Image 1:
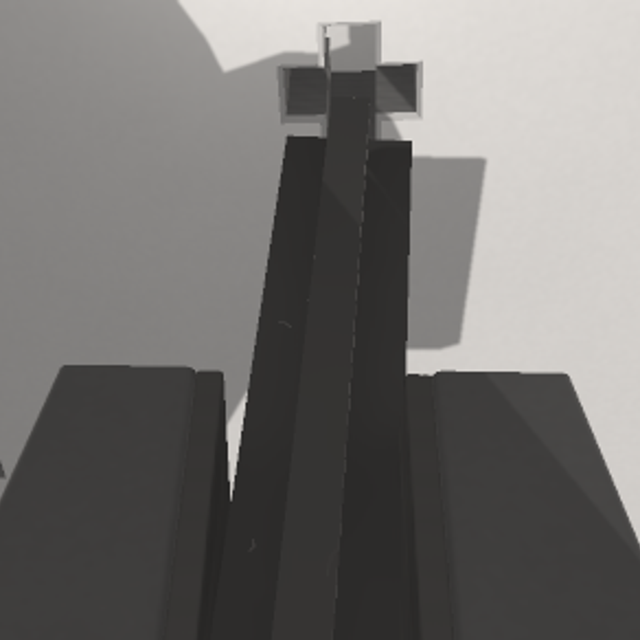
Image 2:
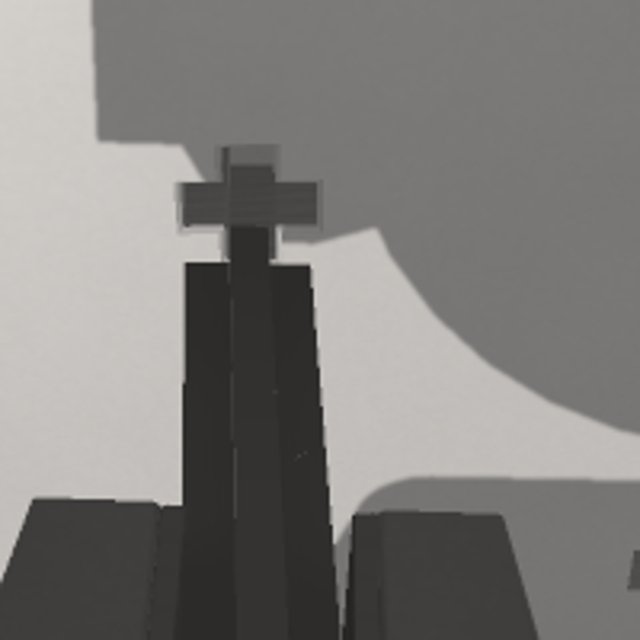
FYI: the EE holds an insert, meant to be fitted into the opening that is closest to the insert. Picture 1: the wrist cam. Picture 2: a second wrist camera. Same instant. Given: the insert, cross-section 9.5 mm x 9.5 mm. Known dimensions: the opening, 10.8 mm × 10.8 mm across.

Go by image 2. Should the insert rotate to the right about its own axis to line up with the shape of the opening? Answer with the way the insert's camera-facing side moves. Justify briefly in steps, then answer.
Across its tip, its midline runs from [184, 277] to [310, 279]
Matched to the opening, that would run from [184, 280] to [310, 276]
So it's rolled about 3° to the right
Answer: No
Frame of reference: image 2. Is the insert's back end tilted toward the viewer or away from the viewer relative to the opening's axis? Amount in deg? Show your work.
If it were straight, the insert would be seen about 37° from end-on
It's seen about 36° from end-on
Its back end leans 37 - 36 = 1° toward the viewer, so its tip points away from the viewer
Answer: Toward, 1 deg
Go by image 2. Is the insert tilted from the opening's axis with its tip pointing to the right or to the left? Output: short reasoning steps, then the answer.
Tip at [247, 278]
30 mm back along its center line: [257, 559]
If it were straight, that would be at [240, 567]
The difference has a component of 16.9 px to the right
At about 15.94 px/mm, that's 16.9 / 15.94 = 1.1 mm
Its back end leans asin(1.1 / 30) = 2° that way, so its tip points to the left
Answer: Left
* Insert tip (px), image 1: [348, 154]
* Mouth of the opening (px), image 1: [350, 93]
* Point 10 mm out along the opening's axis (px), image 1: [348, 159]
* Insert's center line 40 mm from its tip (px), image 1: [312, 566]
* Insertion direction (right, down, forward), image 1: [0.05, -0.75, 0.66]
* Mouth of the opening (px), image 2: [249, 207]
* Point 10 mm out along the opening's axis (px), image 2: [247, 283]
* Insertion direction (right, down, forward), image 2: [-0.03, -0.69, 0.72]
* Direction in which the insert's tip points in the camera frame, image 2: [-0.07, -0.67, 0.73]
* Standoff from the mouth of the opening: 9.4 mm
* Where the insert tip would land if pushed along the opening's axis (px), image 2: [249, 207]
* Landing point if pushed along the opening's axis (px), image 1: [350, 93]
